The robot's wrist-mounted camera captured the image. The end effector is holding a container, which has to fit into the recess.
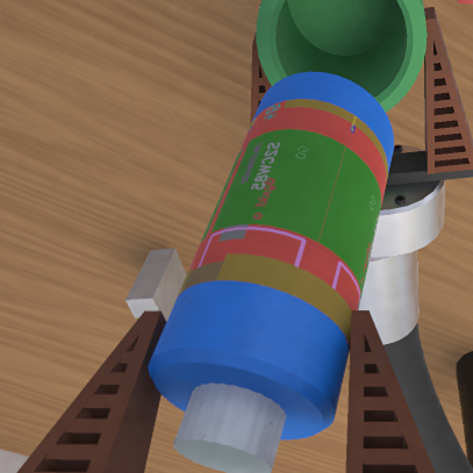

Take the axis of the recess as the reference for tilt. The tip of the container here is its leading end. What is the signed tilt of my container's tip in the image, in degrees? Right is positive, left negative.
9°

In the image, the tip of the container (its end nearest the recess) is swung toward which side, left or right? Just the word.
right

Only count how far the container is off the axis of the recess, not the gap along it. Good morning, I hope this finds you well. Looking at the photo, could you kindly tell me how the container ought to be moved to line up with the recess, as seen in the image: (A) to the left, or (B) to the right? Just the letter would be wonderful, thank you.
B

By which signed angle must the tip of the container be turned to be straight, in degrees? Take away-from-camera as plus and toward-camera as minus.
+7°

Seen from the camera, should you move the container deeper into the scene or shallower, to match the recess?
Shallower
